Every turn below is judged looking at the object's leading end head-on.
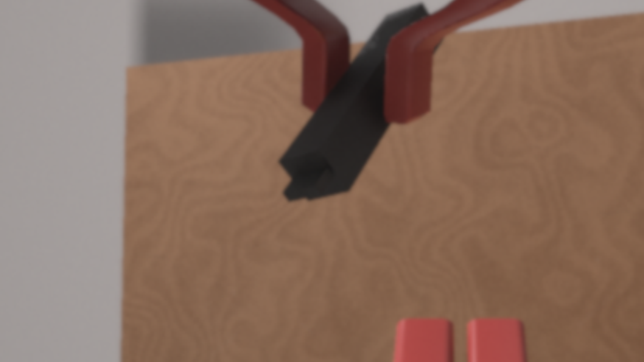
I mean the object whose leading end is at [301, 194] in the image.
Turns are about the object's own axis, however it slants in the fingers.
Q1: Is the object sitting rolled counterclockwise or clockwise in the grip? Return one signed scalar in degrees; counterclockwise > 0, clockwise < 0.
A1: 23
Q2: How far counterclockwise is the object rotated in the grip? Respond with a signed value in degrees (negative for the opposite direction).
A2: 23
